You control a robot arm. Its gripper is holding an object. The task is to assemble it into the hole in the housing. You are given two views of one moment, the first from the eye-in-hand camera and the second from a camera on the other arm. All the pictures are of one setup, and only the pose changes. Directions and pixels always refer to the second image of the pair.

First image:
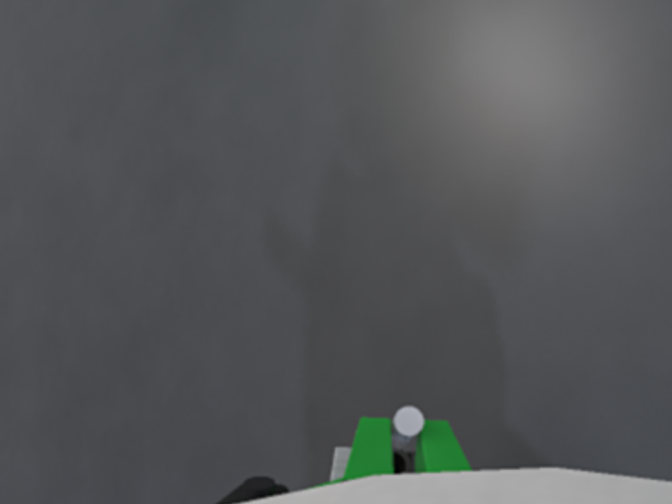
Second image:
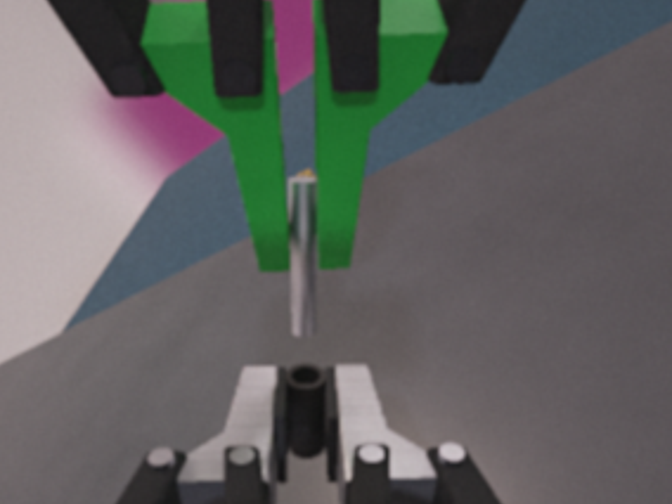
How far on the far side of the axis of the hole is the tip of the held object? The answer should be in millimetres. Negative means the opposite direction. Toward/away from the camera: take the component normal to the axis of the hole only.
+7.1

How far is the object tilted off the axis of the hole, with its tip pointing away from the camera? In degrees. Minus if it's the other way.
-8

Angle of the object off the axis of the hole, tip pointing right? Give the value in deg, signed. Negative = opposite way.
0

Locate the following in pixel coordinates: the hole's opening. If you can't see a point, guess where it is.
(305, 375)

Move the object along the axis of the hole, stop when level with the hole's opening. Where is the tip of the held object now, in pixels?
(304, 357)

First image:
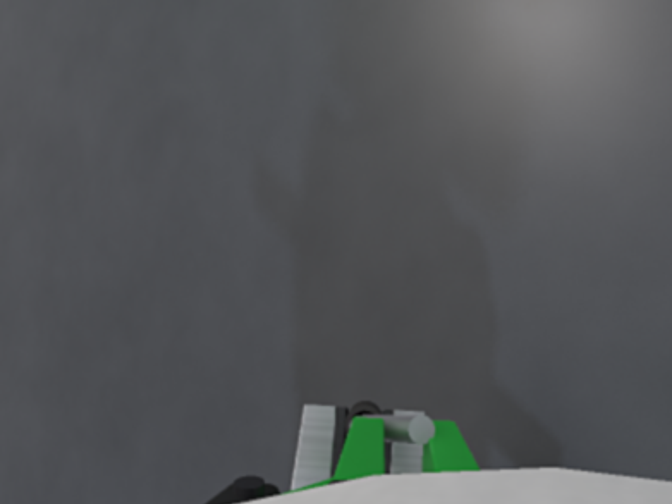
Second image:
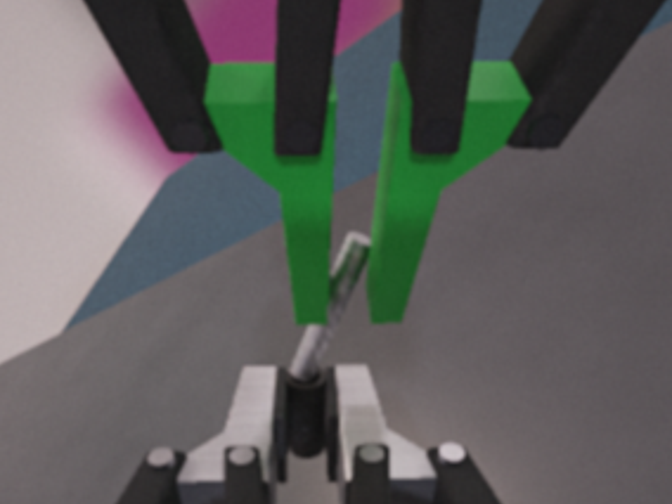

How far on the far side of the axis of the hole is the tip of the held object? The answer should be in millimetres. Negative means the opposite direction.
-0.7

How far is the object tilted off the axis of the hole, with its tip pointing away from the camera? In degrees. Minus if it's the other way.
-6

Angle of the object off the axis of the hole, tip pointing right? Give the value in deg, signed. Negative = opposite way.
-22

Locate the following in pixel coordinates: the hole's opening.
(305, 375)

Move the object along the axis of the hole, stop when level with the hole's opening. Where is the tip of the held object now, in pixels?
(301, 377)

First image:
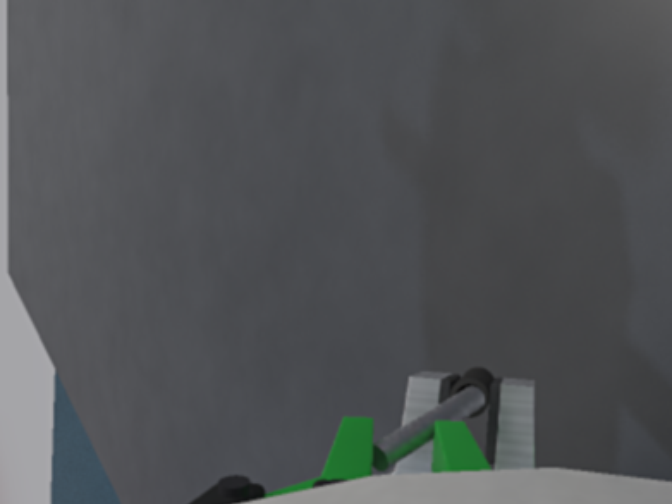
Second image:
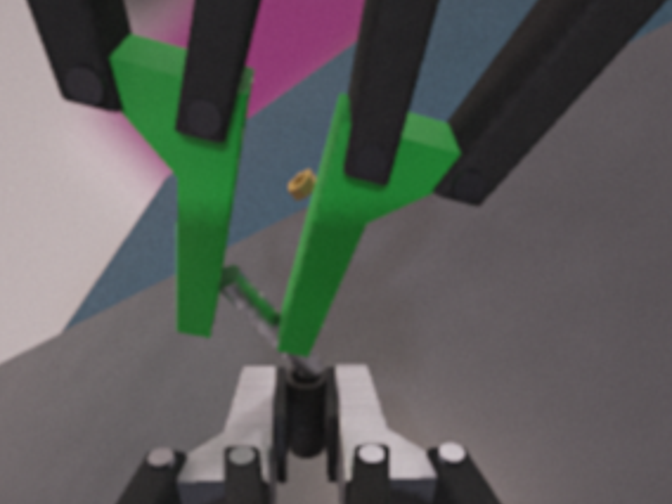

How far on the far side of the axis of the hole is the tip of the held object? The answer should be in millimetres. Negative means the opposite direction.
+0.6

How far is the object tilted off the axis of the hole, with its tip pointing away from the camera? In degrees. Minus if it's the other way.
+17

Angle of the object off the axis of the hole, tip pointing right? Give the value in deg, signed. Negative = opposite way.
+28

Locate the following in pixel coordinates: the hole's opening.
(305, 375)

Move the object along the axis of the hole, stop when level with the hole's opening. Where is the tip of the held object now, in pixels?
(312, 374)

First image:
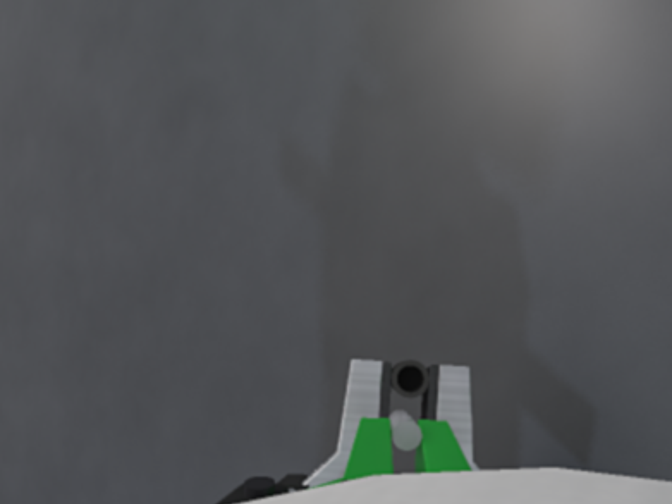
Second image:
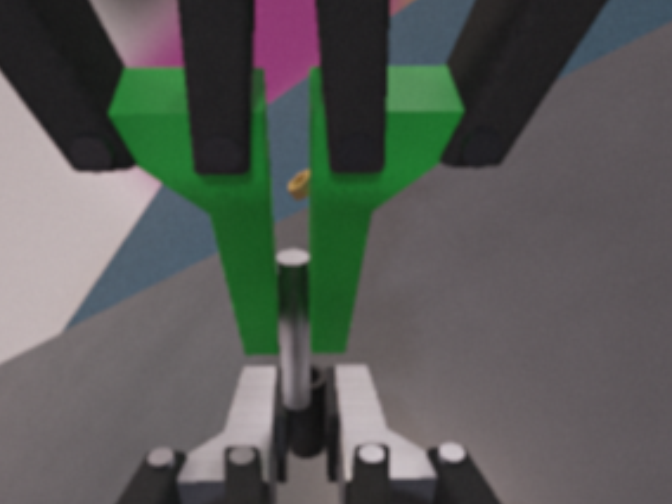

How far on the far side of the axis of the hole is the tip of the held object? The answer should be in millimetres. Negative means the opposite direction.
-10.6

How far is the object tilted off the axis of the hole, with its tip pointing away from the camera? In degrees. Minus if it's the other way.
0

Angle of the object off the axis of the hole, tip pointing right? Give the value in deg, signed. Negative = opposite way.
0

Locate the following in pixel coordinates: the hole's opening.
(305, 375)

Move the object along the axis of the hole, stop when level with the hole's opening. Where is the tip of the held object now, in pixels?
(296, 405)

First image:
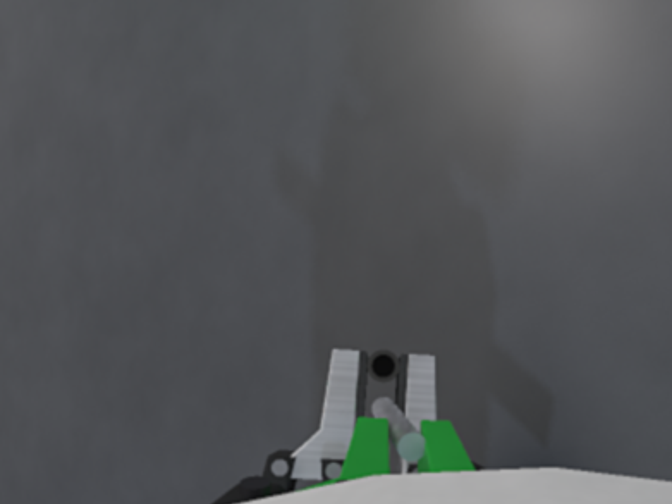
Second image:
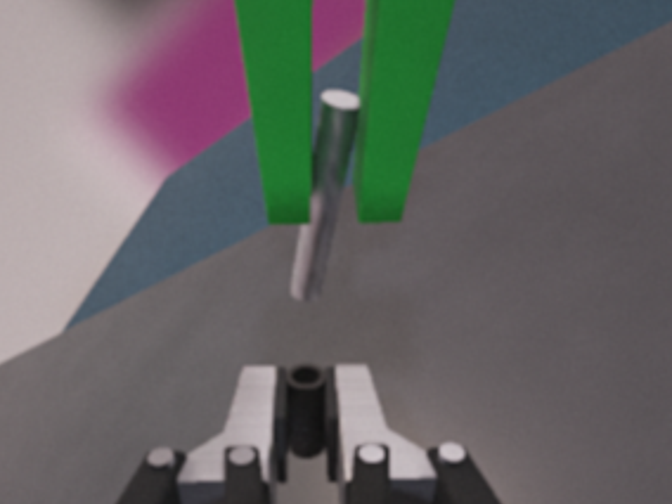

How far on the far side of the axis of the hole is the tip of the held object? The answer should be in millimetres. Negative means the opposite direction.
-10.6

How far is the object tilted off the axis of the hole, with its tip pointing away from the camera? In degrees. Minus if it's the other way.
+9

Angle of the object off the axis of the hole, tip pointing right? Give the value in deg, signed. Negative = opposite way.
-9

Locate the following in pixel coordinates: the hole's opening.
(305, 375)

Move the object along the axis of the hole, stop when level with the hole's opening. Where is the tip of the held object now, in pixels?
(307, 405)

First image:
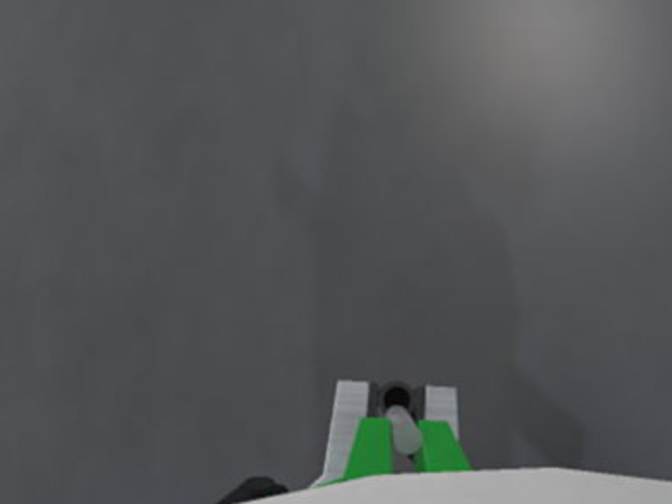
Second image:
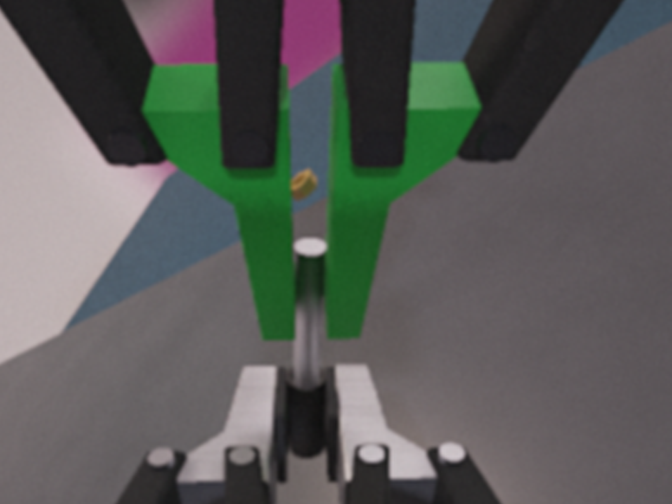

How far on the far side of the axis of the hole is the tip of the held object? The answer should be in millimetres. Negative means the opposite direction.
-4.2

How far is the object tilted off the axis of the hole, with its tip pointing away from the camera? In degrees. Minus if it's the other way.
+4

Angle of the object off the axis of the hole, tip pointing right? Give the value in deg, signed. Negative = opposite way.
-2

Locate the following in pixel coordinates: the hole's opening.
(305, 375)

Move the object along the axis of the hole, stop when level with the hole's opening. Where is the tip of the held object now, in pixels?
(306, 387)
